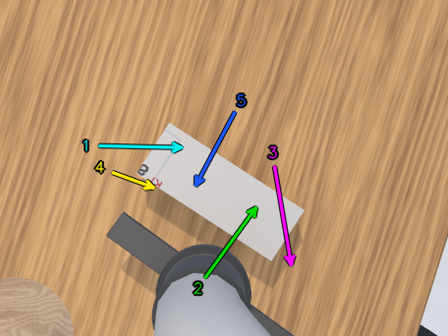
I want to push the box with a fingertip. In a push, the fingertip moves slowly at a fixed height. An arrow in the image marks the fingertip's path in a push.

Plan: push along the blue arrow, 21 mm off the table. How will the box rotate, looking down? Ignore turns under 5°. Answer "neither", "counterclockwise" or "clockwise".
counterclockwise

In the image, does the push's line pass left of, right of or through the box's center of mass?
Left of it

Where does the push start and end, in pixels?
From (234, 112) to (196, 184)
